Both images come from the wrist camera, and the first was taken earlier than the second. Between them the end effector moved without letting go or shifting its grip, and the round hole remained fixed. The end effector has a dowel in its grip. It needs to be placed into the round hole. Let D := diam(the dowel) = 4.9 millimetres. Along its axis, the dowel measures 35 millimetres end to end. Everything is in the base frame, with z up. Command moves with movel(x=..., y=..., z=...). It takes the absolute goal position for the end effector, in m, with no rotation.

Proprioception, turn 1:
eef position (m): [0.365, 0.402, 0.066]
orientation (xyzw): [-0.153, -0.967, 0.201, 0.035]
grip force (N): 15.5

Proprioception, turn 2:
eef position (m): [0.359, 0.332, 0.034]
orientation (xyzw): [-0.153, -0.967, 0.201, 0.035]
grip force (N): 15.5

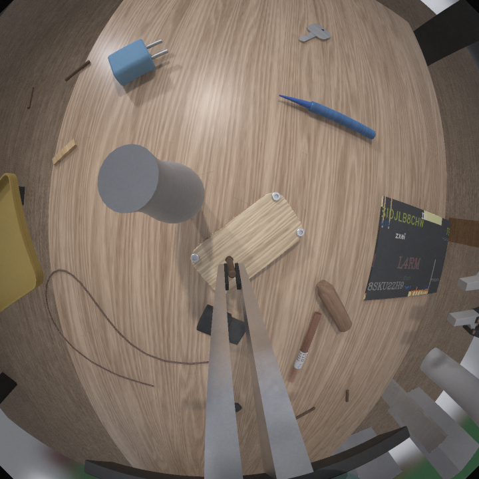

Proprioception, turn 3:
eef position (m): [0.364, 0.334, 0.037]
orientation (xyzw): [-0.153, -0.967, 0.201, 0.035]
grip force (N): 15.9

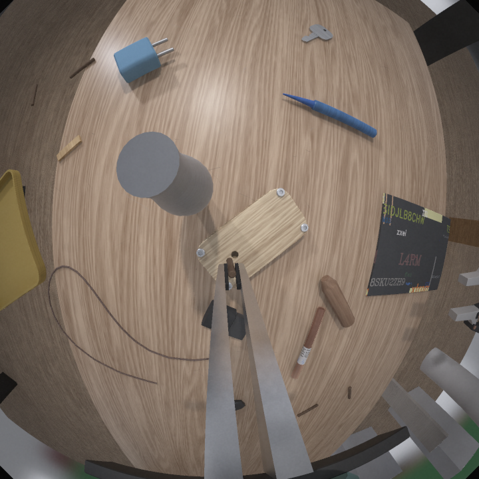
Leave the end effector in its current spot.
movel(x=0.364, y=0.334, z=0.037)

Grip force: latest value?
15.9 N

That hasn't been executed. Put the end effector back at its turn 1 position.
movel(x=0.365, y=0.402, z=0.066)
